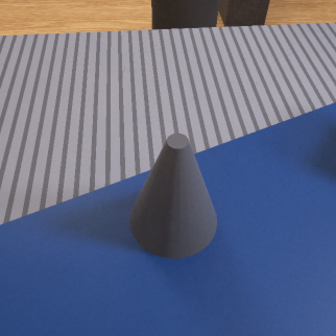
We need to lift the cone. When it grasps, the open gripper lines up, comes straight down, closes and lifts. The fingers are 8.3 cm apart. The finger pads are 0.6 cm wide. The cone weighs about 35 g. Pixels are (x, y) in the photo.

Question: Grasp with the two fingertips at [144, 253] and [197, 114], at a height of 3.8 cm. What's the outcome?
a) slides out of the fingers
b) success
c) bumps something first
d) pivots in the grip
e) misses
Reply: b
